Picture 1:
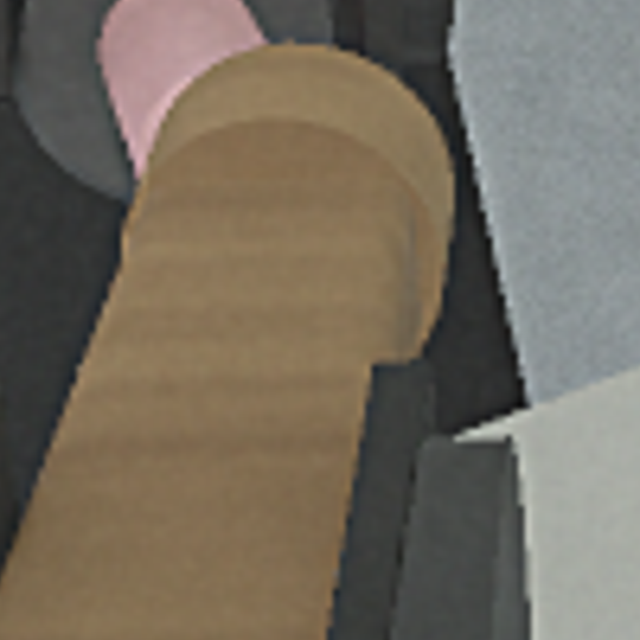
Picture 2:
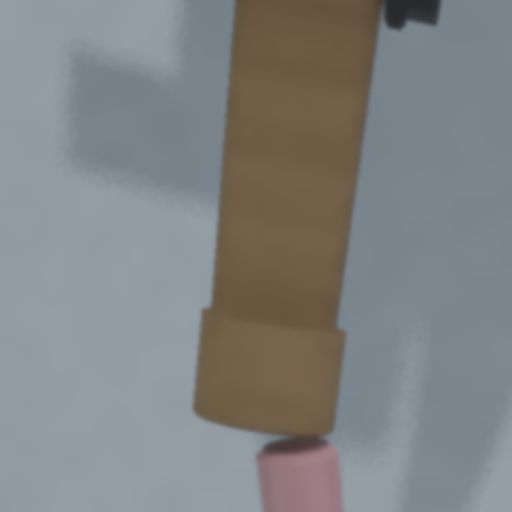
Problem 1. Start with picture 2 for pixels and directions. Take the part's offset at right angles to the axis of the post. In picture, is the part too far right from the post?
No

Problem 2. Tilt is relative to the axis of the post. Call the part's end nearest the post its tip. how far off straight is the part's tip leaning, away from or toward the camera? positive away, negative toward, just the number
-6°

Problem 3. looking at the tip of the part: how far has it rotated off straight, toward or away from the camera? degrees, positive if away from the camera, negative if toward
-6°

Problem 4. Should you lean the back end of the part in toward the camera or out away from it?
toward

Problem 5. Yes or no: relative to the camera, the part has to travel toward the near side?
Yes

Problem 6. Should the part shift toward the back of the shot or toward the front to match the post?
Toward the front

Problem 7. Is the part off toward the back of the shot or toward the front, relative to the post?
Toward the back

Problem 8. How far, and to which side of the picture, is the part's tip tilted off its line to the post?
13° to the left
